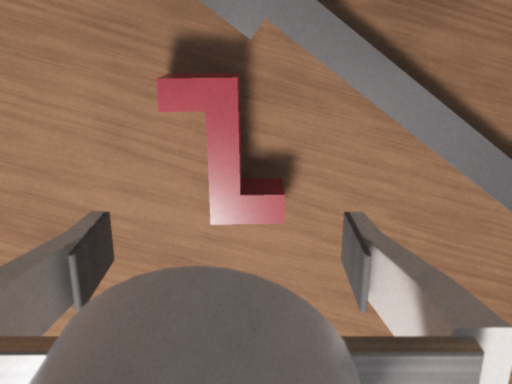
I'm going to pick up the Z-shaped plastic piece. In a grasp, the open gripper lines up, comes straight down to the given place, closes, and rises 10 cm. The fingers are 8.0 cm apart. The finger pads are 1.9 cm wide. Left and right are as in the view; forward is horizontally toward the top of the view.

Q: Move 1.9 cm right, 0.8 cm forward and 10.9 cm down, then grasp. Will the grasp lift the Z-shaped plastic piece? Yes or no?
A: Yes

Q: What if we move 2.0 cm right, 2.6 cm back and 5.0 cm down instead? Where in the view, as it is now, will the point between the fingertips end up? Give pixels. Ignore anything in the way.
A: [276, 244]

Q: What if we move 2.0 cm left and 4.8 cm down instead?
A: [189, 192]

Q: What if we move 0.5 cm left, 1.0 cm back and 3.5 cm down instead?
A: [220, 224]
